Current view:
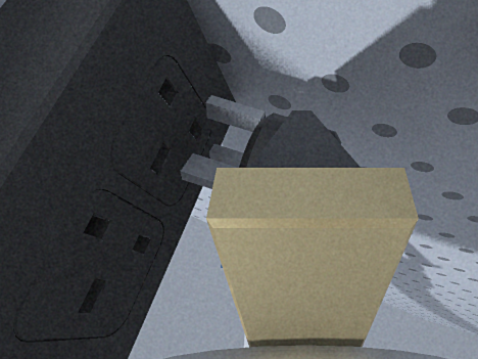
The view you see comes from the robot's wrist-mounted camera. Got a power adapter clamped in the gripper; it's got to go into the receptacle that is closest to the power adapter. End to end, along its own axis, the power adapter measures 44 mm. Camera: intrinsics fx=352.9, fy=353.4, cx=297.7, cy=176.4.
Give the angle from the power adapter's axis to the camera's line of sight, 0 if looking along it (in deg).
69 degrees
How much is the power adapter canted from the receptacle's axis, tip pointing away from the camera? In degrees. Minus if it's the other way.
-8
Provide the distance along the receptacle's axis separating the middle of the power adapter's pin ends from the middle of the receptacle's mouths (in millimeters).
7.0 mm
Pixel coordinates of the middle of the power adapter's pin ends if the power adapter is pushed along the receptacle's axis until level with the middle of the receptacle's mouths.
(178, 144)
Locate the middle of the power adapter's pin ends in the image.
(197, 149)
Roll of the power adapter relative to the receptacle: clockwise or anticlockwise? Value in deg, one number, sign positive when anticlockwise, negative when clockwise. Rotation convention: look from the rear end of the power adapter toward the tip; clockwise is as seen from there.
-20
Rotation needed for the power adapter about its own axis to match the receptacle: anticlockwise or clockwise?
Anticlockwise
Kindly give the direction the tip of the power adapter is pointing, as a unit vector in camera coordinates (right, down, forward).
[-0.95, -0.30, 0.07]
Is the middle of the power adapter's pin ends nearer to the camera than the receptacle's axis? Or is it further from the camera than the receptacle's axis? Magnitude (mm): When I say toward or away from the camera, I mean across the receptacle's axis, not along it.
Further, 4.7 mm
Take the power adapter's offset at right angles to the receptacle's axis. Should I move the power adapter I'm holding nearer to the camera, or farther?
I should move it nearer.
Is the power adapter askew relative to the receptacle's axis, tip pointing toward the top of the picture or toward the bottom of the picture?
Up
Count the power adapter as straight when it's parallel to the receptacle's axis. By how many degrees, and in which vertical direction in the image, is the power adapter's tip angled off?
3° up
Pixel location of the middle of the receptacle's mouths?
(171, 137)
